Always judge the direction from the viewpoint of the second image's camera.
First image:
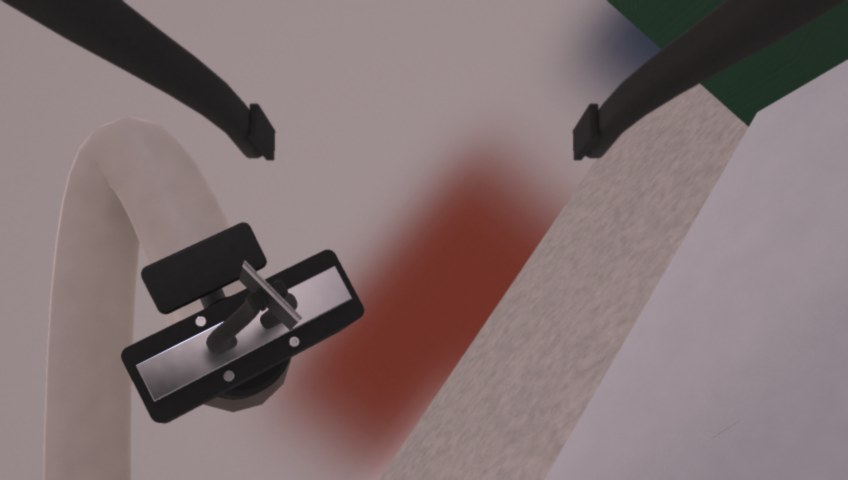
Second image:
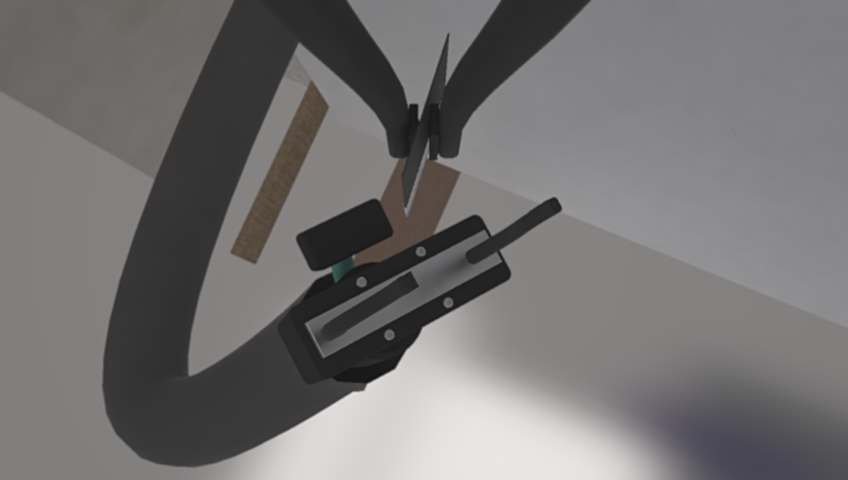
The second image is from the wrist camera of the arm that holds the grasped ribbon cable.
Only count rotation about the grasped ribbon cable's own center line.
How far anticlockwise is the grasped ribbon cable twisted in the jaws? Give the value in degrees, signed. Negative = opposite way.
-17
